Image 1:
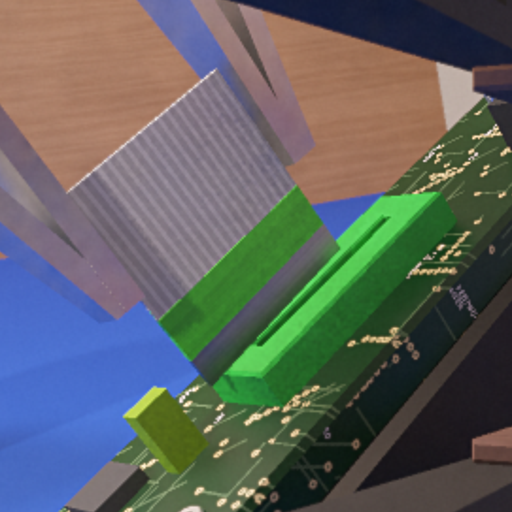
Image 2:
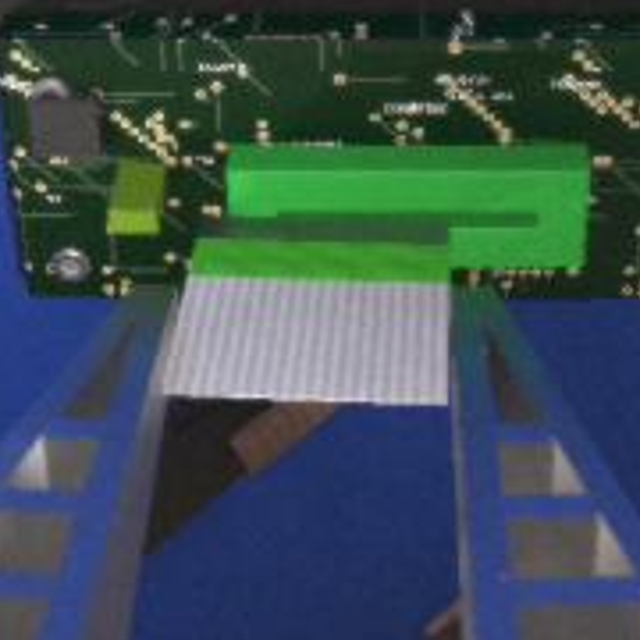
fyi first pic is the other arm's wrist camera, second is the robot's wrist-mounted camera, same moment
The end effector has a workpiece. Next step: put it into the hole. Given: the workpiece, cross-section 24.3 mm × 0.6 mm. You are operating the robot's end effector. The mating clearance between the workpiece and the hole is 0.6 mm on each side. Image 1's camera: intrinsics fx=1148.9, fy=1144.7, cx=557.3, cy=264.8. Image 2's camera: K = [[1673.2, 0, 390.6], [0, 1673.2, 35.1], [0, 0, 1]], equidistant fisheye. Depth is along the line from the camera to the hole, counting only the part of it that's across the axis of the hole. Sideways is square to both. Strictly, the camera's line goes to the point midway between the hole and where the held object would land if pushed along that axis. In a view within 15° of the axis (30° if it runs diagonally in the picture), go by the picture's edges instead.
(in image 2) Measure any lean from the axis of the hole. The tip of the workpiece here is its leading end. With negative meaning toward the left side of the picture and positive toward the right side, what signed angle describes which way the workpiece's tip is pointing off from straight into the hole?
+2°

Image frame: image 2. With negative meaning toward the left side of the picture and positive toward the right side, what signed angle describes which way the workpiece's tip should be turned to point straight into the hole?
-2°

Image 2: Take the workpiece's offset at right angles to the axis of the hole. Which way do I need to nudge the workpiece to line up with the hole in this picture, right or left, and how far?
Right, 8.1 mm
